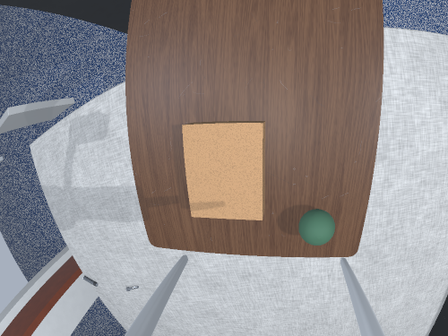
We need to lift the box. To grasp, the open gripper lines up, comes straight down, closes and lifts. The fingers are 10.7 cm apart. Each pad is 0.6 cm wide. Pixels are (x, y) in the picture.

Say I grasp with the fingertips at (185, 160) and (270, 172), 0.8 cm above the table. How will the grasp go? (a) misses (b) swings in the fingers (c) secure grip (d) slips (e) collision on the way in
c
